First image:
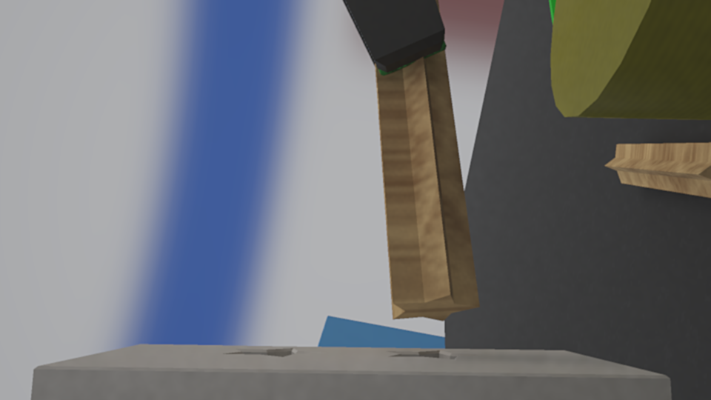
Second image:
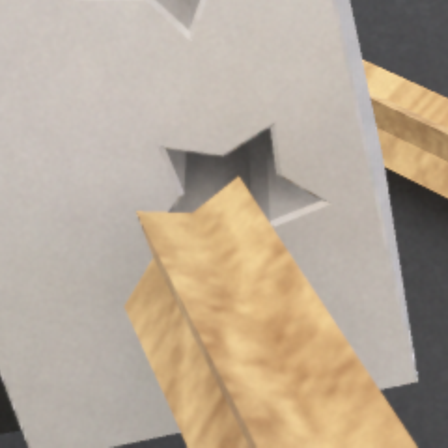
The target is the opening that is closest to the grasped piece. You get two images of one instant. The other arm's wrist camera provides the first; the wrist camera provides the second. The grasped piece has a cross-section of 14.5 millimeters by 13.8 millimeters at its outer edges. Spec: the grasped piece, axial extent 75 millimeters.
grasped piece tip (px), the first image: [431, 309]
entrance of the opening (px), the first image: [430, 354]
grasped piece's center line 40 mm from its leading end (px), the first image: [411, 102]
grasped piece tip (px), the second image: [201, 254]
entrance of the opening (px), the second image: [233, 198]
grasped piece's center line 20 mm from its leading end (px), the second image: [275, 386]
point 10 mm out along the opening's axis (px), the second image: [234, 269]
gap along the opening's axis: 7.1 mm
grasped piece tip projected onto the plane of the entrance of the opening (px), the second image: [202, 204]
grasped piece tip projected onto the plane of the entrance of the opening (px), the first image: [431, 355]
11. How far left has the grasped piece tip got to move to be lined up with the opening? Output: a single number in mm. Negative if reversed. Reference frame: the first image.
0.2
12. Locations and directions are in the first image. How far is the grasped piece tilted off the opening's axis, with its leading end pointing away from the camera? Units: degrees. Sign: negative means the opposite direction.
-17
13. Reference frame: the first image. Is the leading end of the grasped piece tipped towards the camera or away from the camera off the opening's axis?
towards
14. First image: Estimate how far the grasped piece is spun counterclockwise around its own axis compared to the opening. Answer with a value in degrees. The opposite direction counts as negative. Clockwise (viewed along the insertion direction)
-3
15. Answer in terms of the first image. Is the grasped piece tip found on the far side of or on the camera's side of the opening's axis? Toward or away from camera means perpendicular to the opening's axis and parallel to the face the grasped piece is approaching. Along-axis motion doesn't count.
camera's side
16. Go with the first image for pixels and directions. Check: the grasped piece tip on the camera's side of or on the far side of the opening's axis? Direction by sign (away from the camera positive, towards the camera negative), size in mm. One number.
-2.8
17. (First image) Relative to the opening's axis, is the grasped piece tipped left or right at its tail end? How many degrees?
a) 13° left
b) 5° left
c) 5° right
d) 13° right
b
